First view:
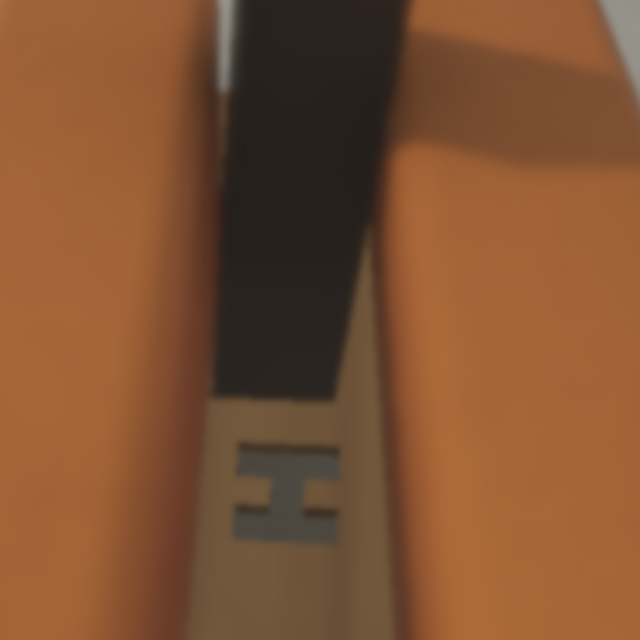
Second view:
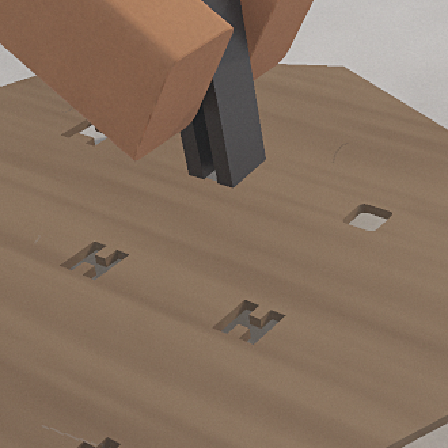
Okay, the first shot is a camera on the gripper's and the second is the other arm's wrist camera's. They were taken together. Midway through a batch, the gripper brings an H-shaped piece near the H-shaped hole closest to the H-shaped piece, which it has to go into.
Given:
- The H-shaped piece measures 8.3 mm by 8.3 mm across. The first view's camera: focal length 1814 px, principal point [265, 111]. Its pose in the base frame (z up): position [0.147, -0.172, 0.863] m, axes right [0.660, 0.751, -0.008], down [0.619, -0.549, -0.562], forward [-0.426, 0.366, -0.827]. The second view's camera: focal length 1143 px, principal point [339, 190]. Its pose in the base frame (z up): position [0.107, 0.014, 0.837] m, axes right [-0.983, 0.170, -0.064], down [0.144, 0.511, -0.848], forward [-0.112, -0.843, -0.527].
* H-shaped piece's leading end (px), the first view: [273, 344]
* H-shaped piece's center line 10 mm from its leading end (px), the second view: [217, 109]
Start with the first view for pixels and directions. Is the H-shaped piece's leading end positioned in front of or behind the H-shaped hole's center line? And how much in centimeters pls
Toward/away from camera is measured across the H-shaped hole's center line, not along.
In front, 0.1 cm
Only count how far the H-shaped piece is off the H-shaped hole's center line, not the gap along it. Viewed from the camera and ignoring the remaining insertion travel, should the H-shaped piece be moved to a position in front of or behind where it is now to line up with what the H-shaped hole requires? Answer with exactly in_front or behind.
behind
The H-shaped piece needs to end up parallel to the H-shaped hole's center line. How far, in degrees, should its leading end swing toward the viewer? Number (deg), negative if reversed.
0
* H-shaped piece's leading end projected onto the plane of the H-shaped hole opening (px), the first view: [275, 503]
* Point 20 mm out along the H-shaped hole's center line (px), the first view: [287, 385]
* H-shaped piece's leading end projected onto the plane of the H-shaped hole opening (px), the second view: [247, 316]
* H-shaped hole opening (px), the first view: [287, 492]
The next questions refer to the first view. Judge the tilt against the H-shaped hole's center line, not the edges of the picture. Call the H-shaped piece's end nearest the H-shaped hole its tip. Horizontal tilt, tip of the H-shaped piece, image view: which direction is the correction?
Right
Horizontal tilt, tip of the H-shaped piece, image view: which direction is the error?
Left
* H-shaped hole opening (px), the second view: [249, 321]
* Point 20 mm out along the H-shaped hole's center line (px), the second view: [235, 218]
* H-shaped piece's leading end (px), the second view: [227, 167]
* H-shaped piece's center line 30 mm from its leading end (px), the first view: [304, 98]
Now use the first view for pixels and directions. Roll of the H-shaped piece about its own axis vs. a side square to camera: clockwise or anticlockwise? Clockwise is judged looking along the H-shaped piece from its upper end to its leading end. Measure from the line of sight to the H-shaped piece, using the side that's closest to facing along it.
Anticlockwise
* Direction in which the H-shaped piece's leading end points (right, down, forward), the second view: [0.10, 0.82, 0.57]
